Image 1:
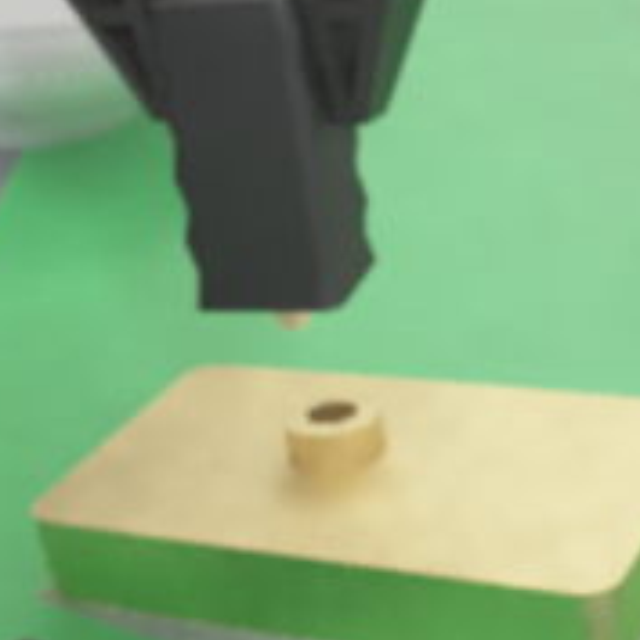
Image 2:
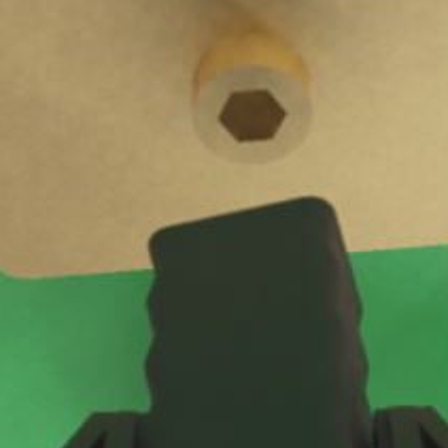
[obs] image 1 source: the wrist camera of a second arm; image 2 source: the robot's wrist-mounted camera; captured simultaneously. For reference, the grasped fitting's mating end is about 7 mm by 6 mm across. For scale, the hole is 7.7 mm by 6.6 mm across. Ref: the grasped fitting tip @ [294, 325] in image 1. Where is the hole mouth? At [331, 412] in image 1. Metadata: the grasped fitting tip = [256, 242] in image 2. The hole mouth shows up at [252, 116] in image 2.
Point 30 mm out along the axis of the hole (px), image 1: [296, 196]
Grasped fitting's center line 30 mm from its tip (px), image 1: [258, 95]
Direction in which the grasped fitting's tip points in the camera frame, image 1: [0.16, 0.86, 0.48]
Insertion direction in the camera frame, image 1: [0.18, 0.86, 0.48]
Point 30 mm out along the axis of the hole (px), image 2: [255, 306]
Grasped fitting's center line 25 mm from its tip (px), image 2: [263, 420]
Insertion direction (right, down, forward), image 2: [-0.02, -0.72, 0.70]
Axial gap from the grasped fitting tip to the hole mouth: 14.8 mm
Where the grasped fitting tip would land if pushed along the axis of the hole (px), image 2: [254, 155]
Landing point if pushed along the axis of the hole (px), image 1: [312, 430]
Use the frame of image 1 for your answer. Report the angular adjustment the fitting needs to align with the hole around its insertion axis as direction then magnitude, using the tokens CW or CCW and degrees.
CW 9
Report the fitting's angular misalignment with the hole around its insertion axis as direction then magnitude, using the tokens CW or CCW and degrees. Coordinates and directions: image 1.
CCW 9
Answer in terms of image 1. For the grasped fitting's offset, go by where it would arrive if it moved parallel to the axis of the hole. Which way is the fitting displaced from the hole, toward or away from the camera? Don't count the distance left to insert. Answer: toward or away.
toward
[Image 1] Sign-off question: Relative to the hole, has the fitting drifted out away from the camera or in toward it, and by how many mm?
In toward the camera, 4.3 mm
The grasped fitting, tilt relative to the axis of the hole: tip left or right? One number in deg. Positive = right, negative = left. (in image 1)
-1
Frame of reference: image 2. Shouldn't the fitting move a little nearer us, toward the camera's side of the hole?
Yes
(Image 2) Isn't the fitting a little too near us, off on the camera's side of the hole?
No
